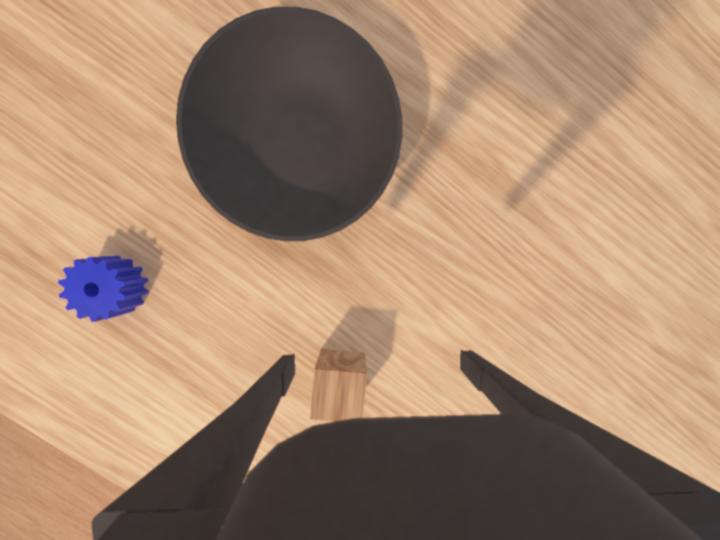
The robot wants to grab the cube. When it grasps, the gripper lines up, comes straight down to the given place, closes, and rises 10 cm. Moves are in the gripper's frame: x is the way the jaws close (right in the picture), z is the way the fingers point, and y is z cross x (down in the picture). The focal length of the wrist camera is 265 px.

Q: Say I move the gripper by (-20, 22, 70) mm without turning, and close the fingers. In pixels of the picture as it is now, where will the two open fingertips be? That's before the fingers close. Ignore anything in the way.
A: (289, 350) and (393, 348)

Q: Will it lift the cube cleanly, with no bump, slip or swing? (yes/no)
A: no

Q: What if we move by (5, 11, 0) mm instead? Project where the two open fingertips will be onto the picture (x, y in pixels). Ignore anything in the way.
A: (306, 385) and (469, 381)

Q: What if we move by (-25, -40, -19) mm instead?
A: (210, 282) and (415, 278)
